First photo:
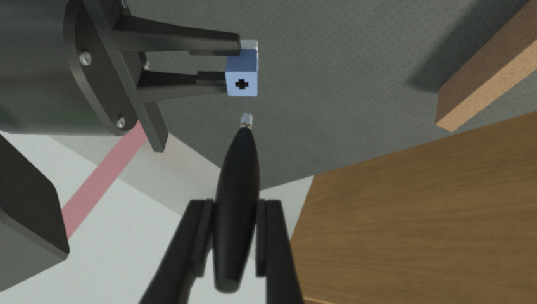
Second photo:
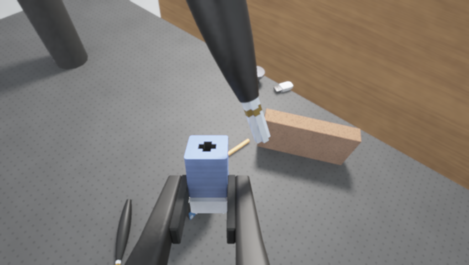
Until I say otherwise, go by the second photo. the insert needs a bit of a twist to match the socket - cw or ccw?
cw

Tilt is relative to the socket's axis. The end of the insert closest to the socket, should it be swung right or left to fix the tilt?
It should be swung left.

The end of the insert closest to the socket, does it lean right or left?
It leans right.

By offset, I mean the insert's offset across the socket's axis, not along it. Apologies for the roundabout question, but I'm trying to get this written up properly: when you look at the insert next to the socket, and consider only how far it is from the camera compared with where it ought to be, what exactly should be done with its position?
Move it closer to the camera

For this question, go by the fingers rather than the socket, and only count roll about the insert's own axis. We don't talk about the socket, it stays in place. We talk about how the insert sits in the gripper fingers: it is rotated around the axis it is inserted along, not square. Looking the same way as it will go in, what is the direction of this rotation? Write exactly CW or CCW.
CCW

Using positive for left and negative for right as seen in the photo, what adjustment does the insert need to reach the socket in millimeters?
+17.8 mm

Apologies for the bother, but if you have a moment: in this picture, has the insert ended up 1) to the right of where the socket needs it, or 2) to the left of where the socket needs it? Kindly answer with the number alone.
1

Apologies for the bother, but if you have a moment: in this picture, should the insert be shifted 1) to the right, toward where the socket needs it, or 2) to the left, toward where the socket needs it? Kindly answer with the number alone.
2
